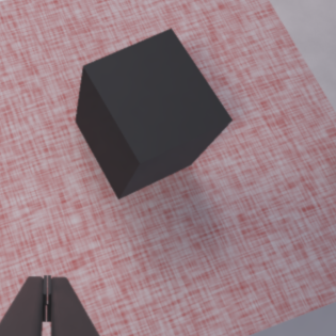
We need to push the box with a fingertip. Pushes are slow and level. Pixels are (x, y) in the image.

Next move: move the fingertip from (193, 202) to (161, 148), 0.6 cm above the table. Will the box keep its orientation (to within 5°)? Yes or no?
No
